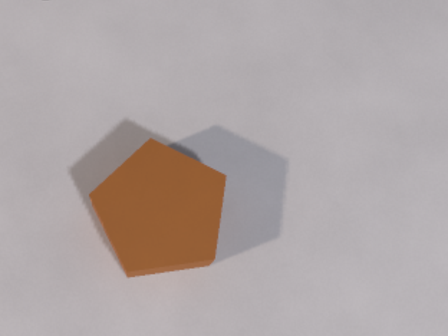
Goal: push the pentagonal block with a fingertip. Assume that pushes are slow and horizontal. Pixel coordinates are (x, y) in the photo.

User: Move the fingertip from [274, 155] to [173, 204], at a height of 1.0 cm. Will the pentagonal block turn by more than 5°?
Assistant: No.
